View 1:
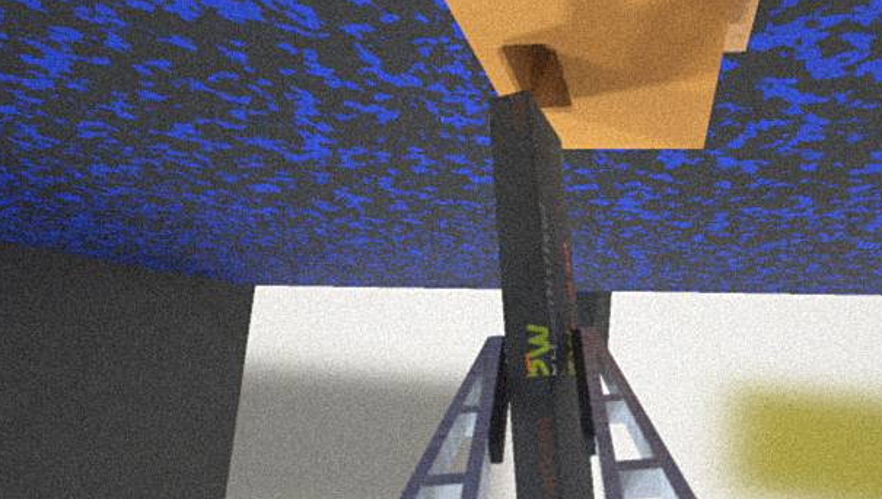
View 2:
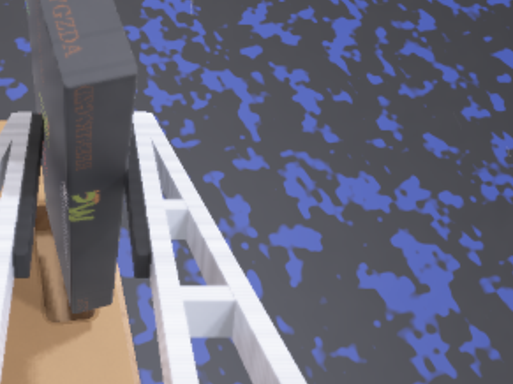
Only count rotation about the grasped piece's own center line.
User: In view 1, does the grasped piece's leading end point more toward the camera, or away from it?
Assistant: away
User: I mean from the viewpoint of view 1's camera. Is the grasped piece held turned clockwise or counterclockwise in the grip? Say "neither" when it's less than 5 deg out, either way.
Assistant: counterclockwise
